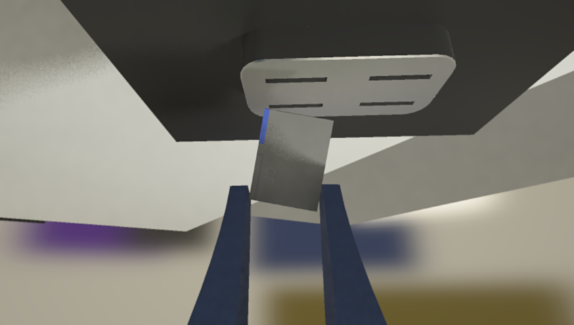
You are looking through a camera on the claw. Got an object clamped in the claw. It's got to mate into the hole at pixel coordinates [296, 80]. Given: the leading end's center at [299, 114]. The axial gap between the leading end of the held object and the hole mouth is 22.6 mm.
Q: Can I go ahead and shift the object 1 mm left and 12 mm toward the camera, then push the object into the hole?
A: No. That move goes the wrong way. Tilt the object's tail end 12° right and 22° toward the camera, pivoting on its leading end. Move the object 1 mm left and 12 mm away from the camera. Then guide it straight in.
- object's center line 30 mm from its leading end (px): [283, 199]
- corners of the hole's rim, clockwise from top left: [265, 78], [327, 77], [326, 81], [265, 83]
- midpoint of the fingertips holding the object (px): [285, 191]
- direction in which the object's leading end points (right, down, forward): [0.18, -0.98, -0.03]
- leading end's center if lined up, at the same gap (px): [297, 130]
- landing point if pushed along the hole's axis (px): [297, 60]
